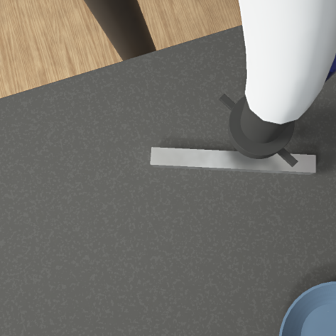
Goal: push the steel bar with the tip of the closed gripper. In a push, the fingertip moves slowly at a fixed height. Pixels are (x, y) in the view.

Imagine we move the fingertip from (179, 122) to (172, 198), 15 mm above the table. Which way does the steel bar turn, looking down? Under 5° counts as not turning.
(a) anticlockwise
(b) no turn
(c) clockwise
a
